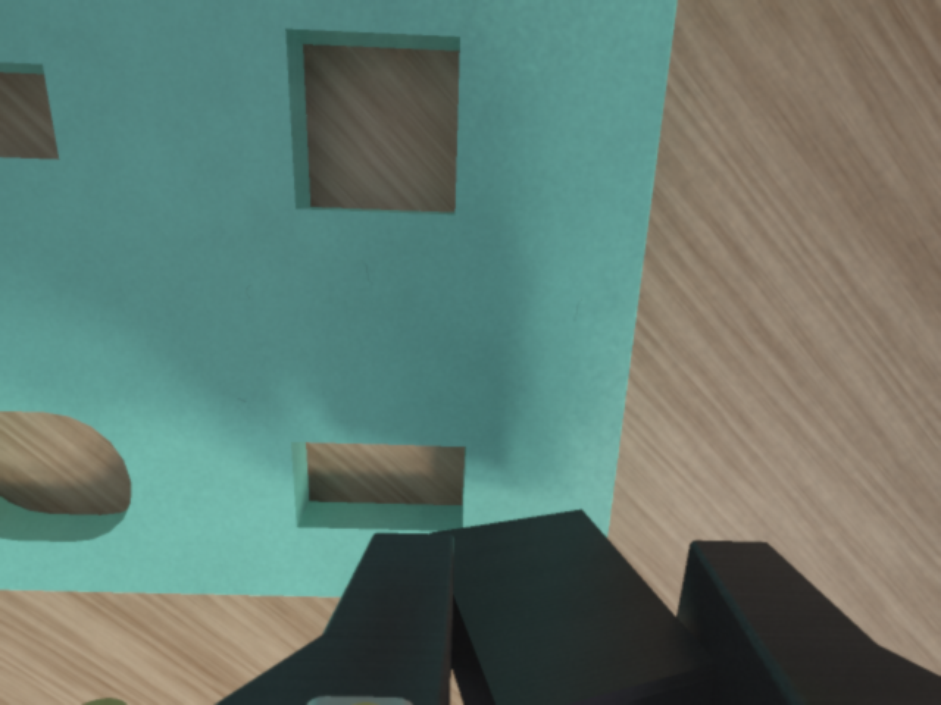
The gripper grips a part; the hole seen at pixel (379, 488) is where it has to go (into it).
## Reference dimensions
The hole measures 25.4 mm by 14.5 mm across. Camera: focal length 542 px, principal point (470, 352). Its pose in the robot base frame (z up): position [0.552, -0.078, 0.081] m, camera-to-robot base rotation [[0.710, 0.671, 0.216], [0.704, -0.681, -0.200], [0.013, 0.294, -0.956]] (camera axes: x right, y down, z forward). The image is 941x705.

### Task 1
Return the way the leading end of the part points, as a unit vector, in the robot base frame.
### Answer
[-0.21, -0.19, -0.96]
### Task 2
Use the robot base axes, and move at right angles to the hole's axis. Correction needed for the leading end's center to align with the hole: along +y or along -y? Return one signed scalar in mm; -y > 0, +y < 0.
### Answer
11.6
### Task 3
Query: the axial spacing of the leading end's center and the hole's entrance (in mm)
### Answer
12.5 mm
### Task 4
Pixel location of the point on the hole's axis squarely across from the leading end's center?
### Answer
(364, 540)
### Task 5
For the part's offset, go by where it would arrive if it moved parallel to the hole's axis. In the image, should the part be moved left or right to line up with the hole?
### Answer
Left
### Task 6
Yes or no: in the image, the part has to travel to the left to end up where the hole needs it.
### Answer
Yes
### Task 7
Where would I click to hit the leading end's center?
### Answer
(505, 548)
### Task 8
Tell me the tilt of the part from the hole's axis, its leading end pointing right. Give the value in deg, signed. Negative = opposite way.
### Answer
-17
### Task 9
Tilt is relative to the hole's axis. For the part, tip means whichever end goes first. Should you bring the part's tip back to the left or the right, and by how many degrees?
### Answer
The right, 17°
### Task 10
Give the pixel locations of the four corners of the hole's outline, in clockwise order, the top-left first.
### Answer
(290, 441), (466, 446), (462, 531), (296, 527)
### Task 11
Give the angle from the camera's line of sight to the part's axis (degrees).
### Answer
43 degrees
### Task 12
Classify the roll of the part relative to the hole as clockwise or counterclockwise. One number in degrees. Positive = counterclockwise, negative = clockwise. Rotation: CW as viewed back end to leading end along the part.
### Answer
0
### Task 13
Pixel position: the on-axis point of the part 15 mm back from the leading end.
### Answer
(556, 638)
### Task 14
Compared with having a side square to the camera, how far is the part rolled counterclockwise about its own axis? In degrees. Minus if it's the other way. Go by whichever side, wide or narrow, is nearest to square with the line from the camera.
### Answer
-28
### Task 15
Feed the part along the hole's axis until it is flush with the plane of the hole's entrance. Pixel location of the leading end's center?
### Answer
(498, 495)
